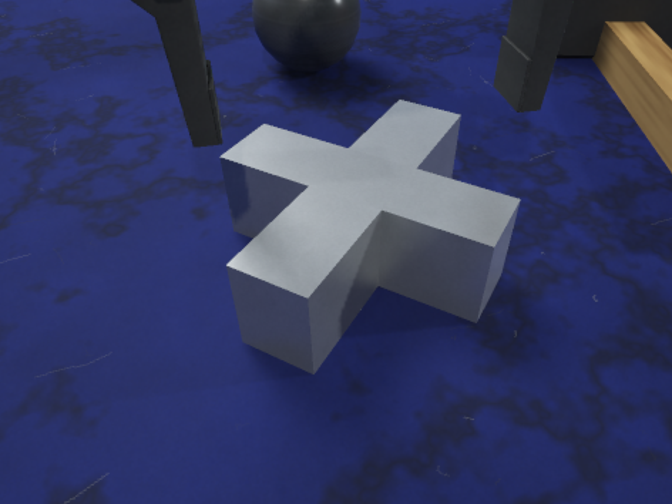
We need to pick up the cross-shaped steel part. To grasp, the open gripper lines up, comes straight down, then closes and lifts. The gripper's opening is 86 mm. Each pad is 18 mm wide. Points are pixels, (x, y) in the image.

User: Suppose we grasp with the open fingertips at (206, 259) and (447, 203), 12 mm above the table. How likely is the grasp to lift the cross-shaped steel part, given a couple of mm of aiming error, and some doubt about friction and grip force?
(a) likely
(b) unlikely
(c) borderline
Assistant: c
